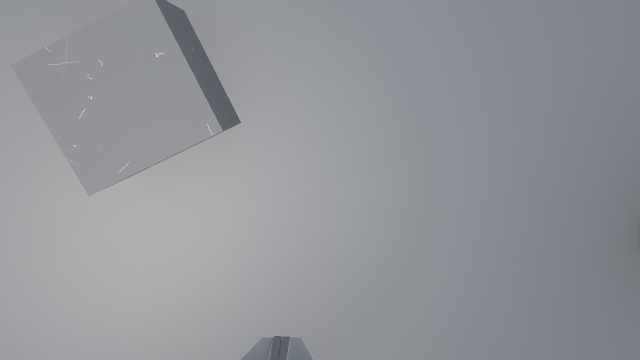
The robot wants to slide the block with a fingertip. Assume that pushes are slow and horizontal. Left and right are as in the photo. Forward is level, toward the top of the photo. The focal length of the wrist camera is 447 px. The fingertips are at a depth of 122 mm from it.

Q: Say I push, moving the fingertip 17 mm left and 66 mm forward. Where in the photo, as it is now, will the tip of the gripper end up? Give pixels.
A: [206, 101]

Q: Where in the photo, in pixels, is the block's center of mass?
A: [139, 97]

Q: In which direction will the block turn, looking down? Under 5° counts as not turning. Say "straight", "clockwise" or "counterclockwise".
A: counterclockwise
